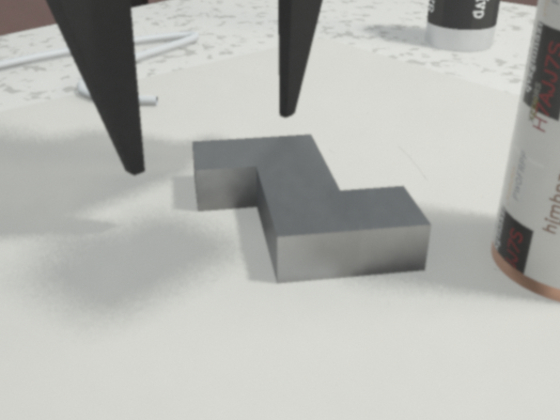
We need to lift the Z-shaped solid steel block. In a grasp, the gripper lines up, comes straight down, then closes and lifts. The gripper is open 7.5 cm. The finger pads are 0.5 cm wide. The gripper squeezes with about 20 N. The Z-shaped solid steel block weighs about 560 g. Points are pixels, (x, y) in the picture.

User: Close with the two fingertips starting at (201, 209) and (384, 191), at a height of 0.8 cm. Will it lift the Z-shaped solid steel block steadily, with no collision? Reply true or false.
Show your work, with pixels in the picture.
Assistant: Way in: clear.
The fingers overlap it by 1.1 cm from their tips.
Width at the pads: 2.8 cm
Once gripped, the pads press on it head-on.
Weight: about 560 g
Center of mass: (296, 199), 0.2 cm horizontally from the middle of where it's gripped
The pads can hold that.
Answer: true
